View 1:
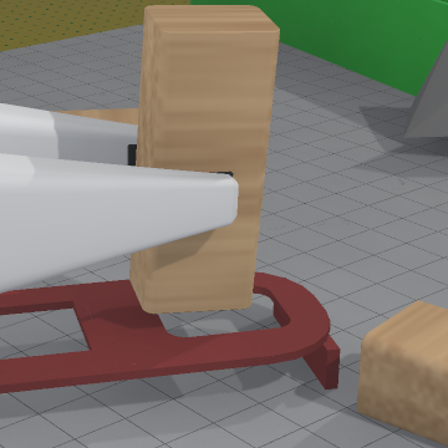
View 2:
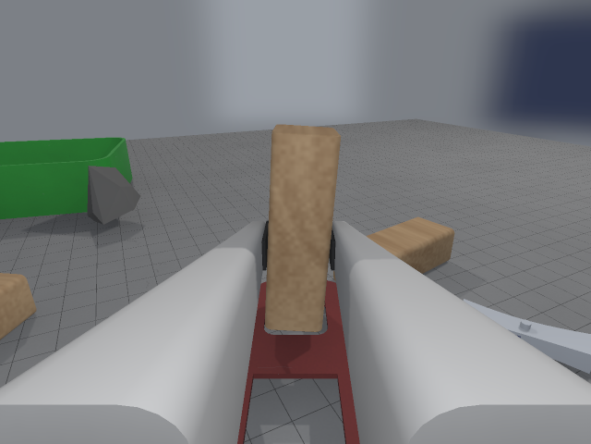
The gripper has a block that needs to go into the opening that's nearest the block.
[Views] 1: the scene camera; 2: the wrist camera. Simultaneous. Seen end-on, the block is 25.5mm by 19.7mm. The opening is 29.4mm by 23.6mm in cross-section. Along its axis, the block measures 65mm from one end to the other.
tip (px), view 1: (189, 291)
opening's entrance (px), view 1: (220, 310)
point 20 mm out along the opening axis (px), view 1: (221, 231)
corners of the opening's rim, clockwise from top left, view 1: (148, 295), (265, 284), (295, 325), (170, 339)
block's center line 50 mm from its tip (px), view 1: (205, 85)
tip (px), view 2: (293, 310)
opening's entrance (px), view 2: (296, 309)
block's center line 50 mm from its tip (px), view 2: (302, 176)
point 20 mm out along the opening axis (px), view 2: (295, 265)
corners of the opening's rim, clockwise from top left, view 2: (268, 289), (323, 289), (328, 334), (262, 334)
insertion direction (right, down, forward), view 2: [0.00, 0.92, 0.39]
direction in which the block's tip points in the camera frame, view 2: [-0.06, 0.94, 0.34]
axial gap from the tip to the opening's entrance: 5.2 mm
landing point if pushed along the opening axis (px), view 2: (293, 321)
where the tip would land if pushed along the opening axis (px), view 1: (189, 312)
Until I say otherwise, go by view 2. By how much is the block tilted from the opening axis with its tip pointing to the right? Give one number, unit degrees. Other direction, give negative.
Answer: -4
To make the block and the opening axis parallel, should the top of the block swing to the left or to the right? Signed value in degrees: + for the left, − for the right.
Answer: +4
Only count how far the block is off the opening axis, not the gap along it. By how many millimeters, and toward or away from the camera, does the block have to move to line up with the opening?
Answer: 7.3 mm away from the camera.
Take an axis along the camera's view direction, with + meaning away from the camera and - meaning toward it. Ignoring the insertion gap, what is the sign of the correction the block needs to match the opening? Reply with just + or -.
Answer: +
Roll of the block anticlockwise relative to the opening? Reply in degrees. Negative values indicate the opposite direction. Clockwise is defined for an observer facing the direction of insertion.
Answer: 0
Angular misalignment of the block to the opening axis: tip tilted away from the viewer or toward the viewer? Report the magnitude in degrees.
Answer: toward, 3°
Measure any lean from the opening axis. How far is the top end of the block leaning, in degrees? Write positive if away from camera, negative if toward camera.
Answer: +3°
